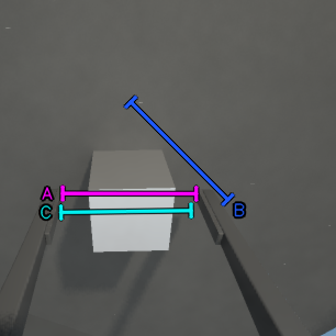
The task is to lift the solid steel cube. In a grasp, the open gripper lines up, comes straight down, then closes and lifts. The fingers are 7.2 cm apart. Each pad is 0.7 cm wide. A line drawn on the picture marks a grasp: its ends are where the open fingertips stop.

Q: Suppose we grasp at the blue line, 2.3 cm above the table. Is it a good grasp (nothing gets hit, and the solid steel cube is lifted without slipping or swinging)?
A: No
